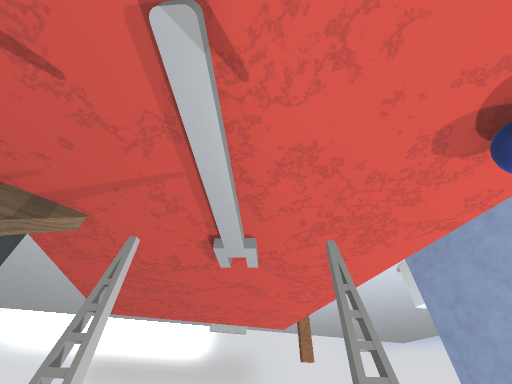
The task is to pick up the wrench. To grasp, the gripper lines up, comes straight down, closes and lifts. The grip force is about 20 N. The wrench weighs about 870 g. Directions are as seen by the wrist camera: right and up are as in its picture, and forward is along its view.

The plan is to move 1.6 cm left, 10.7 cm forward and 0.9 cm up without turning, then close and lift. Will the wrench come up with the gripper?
Yes.

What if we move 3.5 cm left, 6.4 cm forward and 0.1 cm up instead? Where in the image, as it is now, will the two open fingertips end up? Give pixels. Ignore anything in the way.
[136, 222] and [262, 225]

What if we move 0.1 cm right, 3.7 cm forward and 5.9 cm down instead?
[165, 307] and [311, 311]

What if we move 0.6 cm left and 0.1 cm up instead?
[127, 236] and [315, 240]

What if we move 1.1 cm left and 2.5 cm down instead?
[119, 282] and [307, 286]
